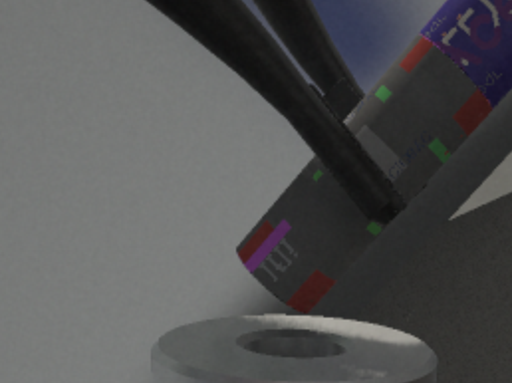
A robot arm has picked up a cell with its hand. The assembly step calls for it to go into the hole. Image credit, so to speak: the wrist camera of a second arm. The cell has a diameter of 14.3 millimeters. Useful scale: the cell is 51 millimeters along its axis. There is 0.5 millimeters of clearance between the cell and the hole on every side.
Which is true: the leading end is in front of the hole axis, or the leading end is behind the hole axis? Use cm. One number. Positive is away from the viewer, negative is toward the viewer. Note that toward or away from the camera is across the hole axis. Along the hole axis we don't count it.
+0.6
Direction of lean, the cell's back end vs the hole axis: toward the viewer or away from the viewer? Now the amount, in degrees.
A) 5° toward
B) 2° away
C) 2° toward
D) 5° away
A
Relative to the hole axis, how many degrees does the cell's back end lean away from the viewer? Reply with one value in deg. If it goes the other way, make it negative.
-5
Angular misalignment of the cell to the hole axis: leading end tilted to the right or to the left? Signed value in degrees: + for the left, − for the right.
+39
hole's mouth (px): [295, 342]
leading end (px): [271, 281]
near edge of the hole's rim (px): [296, 355]
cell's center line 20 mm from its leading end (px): [362, 179]
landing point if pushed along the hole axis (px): [271, 331]
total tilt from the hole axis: 39°
